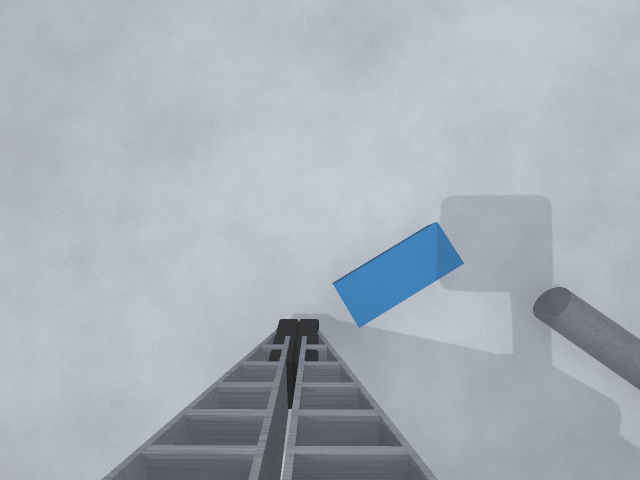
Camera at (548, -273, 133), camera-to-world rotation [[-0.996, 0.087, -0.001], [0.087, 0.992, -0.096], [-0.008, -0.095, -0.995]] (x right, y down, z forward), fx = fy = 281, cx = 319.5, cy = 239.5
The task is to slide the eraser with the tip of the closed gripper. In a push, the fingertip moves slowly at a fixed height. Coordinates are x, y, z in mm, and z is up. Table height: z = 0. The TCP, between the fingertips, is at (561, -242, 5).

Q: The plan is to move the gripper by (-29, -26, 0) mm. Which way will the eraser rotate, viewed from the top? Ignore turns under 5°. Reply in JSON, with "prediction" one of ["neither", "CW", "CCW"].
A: {"prediction": "CW"}

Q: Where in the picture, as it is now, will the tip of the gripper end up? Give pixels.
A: (360, 275)

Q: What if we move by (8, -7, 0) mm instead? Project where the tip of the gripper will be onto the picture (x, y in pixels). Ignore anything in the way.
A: (280, 324)

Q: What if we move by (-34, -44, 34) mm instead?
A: (380, 221)
